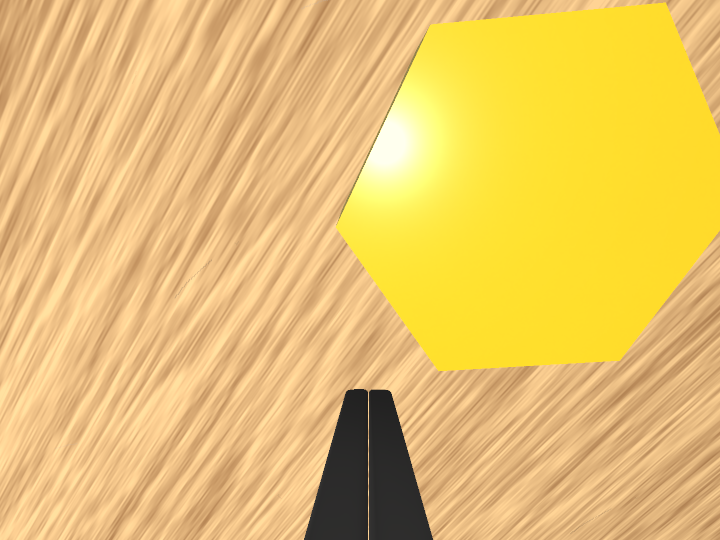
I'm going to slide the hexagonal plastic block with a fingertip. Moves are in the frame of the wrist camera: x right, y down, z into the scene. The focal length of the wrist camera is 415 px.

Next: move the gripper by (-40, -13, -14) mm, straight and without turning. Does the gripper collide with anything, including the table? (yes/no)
no
